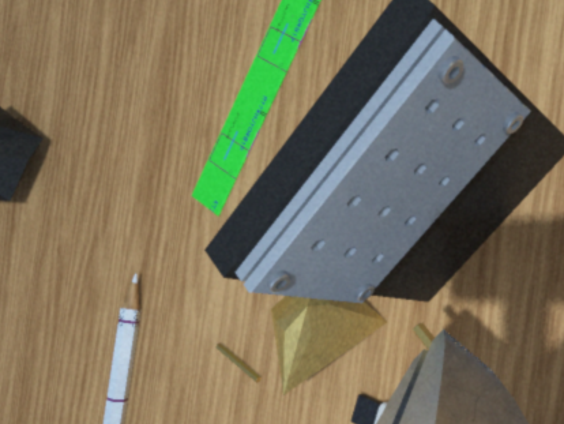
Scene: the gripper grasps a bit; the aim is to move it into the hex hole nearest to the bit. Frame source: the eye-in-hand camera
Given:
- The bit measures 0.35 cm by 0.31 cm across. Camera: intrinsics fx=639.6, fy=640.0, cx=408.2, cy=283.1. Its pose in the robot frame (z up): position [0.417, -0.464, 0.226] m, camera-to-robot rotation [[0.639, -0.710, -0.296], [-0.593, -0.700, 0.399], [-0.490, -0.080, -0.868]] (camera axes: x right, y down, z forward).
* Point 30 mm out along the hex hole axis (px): (416, 333)

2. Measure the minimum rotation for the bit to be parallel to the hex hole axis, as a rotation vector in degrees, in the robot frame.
[0, 0, 0]

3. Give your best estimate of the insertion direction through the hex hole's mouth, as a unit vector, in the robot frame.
[0.00, 1.00, 0.00]

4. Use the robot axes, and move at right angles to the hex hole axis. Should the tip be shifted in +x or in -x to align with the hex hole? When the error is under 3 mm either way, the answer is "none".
none
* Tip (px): (417, 326)

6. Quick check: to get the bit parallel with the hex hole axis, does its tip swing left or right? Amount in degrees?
0°

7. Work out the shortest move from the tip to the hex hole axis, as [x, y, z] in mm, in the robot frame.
[-0.5, 0.0, 2.3]

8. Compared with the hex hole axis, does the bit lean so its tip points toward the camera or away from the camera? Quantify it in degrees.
Can't tell exactly from this view: somewhere between 7° toward and 21° away. I'd look again from closer, or from another side.
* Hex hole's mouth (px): (350, 252)
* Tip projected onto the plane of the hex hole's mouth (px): (356, 252)
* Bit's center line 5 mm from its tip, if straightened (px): (429, 341)
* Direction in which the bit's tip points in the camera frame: [-0.58, -0.70, 0.40]

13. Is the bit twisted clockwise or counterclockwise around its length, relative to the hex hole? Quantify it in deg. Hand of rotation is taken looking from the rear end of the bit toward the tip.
Hard to tell from this view: somewhere between 8° clockwise and 38° counterclockwise. I'd look again from closer, or from another side.

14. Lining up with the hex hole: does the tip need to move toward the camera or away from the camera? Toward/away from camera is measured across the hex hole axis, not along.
Toward

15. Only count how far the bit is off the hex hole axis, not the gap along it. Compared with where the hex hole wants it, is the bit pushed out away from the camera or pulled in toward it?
Pushed out
